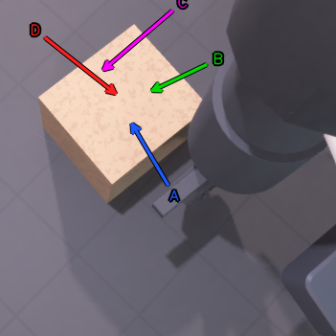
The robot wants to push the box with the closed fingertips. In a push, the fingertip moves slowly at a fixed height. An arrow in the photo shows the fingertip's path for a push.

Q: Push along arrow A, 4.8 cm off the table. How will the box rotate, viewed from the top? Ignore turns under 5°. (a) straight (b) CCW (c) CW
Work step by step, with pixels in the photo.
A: The push goes from (167, 184) to (132, 124).
In the photo, it goes mostly up.
The center of mass is at (120, 117). Projected to the push's height, it's at (122, 107).
The push's line passes through the center of mass.
Pushing up, through the center of mass, slides it with almost no turn.
Answer: a
